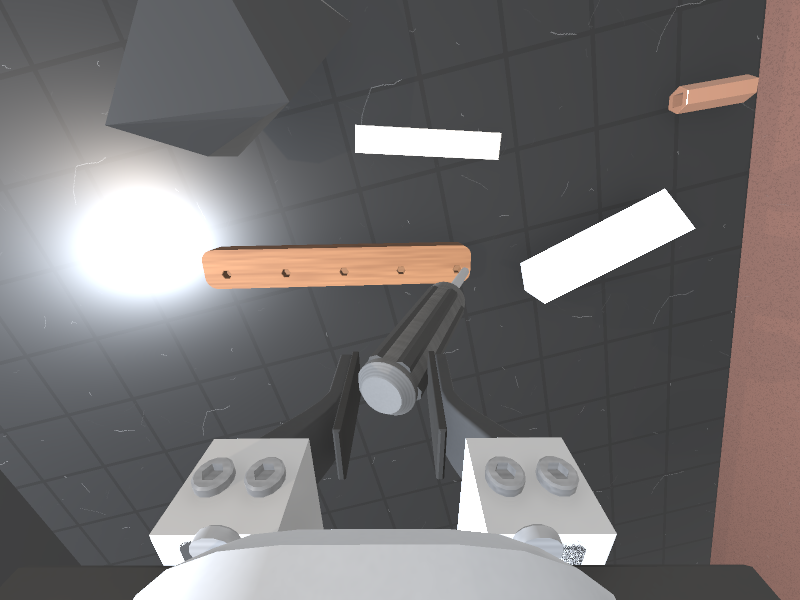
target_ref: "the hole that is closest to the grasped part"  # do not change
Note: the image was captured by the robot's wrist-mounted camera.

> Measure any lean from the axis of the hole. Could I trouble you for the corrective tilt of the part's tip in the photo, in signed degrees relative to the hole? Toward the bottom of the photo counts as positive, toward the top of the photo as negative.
+5°
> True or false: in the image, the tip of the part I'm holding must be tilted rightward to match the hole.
False
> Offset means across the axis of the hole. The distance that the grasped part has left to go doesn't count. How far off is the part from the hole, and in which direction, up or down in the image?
3.6 mm up
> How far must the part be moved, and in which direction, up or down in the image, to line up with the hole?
3.6 mm down
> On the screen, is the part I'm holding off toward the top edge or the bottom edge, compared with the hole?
top
